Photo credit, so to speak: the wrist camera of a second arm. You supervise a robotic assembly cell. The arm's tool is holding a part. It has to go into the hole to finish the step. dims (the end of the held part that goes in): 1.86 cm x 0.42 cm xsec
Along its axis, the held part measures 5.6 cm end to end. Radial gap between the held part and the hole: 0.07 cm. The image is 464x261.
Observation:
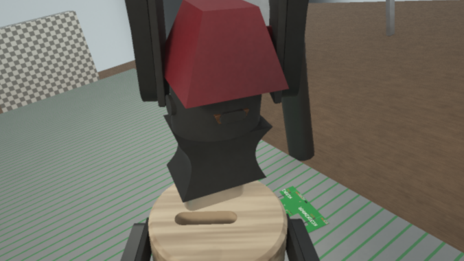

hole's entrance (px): (205, 217)
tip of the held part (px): (214, 198)
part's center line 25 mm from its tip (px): (216, 126)
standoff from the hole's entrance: 12.0 mm
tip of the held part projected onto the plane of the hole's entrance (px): (215, 229)
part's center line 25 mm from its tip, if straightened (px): (212, 122)
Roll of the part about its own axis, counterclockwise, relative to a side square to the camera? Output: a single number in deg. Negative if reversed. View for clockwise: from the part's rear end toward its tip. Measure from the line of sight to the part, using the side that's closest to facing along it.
24
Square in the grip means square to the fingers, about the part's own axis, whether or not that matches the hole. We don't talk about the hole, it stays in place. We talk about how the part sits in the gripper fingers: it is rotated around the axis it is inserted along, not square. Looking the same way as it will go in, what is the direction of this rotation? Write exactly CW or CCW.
CCW
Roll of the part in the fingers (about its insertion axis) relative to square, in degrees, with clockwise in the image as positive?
-22°
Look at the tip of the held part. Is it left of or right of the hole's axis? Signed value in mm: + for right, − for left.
2.9
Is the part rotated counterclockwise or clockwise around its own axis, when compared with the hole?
counterclockwise
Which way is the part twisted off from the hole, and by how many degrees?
Counterclockwise, 22°
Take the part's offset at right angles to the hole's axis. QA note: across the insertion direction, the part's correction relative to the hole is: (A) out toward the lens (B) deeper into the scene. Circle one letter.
B
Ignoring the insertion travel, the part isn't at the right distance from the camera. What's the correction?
Move it farther from the camera.
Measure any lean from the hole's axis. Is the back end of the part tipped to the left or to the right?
right
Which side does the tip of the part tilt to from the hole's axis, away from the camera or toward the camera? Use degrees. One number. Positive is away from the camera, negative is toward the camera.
5
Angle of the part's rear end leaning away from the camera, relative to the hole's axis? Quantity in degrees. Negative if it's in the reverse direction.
-5
